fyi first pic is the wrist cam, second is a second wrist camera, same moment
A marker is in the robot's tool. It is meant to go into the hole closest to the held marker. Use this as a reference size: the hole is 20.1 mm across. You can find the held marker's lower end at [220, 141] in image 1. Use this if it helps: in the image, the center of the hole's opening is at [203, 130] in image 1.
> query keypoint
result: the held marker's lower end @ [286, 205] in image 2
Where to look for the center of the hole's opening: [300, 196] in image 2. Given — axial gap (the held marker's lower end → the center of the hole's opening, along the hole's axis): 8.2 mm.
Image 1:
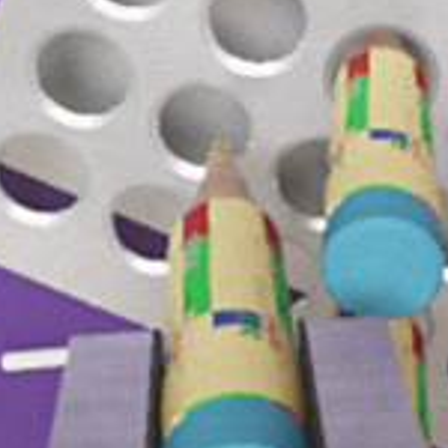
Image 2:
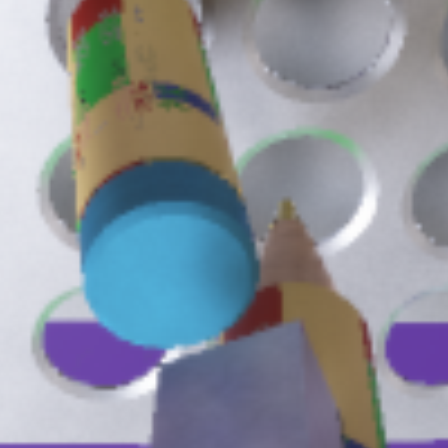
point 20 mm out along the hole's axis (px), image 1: [187, 181]
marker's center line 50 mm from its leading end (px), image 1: [226, 276]
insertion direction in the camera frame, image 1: [0.09, -0.38, 0.92]
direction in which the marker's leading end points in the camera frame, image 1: [-0.07, -0.29, 0.95]
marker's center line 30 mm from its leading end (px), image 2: [292, 304]
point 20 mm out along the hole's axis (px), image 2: [325, 270]
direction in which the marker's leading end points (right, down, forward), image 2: [-0.07, -0.29, 0.95]
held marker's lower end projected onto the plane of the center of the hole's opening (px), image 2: [277, 176]
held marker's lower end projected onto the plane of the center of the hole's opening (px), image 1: [225, 122]

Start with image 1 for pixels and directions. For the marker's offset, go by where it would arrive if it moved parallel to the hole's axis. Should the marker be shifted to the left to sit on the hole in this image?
Yes

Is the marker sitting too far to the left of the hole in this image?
No

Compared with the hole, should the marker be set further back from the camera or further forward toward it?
Further back

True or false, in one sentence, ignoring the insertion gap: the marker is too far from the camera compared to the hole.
False, it is not too far from the camera.

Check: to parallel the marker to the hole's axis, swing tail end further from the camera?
yes

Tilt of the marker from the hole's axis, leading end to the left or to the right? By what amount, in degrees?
left, 7°
